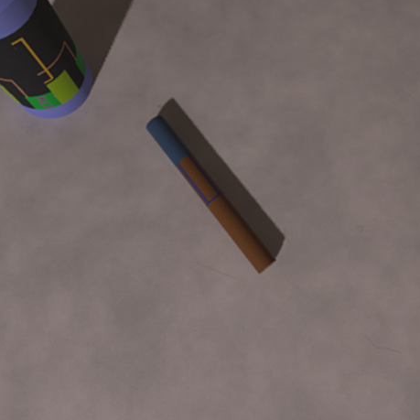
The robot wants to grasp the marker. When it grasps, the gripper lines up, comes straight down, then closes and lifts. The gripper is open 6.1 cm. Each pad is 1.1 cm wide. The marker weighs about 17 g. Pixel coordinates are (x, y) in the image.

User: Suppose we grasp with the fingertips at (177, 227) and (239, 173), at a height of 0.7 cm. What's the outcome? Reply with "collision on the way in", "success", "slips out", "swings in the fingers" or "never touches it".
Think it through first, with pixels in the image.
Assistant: Way in: clear.
The fingers overlap it by 0.9 cm from their tips.
Width at the pads: 1.6 cm
Once gripped, the pads press on it head-on.
Weight: about 17 g
Center of mass: (208, 191), 0.5 cm horizontally from the middle of where it's gripped
The pads can hold that.
Answer: success
